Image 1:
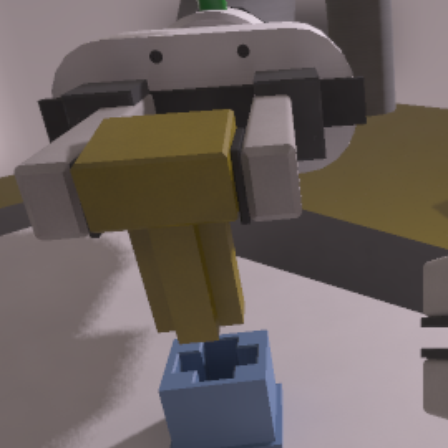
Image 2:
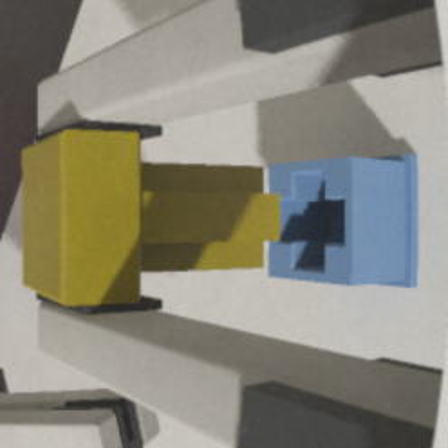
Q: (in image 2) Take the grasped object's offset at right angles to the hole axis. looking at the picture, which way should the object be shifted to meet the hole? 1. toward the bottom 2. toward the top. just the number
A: 1
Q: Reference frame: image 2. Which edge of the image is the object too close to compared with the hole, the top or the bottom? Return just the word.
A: top
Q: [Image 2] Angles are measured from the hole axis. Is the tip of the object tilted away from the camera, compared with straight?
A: No
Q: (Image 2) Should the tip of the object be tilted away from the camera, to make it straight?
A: Yes
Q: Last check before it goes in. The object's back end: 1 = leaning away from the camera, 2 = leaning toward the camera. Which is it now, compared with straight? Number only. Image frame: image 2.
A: 1
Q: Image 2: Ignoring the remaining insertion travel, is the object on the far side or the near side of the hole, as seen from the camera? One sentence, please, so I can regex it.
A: It is on the far side.
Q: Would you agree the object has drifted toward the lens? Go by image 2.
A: No
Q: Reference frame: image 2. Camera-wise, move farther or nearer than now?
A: Nearer
